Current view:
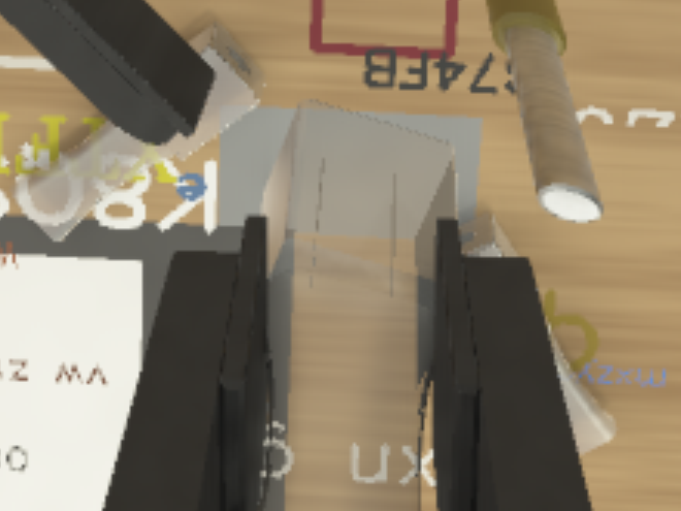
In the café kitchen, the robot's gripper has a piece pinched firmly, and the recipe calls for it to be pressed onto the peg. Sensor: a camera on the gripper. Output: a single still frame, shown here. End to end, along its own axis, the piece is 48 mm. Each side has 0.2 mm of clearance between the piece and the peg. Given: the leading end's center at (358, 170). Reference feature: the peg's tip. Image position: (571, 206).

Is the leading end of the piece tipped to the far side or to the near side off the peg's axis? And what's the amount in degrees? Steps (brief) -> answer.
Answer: If it were straight, the piece would be seen about 28° from end-on
It's seen about 36° from end-on
Its rear end leans 36 - 28 = 8° to the far side, so its leading end points to the near side
Answer: 8° to the near side

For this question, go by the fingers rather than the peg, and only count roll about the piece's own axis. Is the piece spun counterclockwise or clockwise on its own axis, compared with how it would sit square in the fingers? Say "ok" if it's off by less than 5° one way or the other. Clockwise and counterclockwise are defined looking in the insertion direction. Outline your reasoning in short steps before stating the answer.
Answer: Across its leading end, its midline runs from (281, 146) to (434, 193)
Square in the fingers, that would run from (277, 167) to (439, 172)
So it's rolled about 19° clockwise
Answer: clockwise

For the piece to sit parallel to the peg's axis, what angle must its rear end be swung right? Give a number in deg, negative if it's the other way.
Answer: +2

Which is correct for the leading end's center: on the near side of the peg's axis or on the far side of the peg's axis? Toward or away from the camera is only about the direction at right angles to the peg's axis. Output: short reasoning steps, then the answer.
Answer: Leading end at (358, 170), peg at (571, 206)
Gap along the axis ≈ 1.8 mm
Pushed straight on, it lands at (358, 160)
Its miss has a component of 67.2 px to the near side
Scale that way ≈ 10.45 px/mm
Offset = 67.2 / 10.45 = 6.4 mm
Answer: near side

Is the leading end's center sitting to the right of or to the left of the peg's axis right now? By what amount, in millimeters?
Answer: 17.8 mm left

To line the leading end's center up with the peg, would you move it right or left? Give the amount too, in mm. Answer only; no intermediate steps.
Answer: 17.8 mm right
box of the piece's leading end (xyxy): [261, 93, 457, 242]
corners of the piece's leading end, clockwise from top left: (302, 93), (457, 142), (412, 242), (261, 196)
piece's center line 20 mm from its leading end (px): (350, 334)
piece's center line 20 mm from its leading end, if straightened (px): (355, 300)
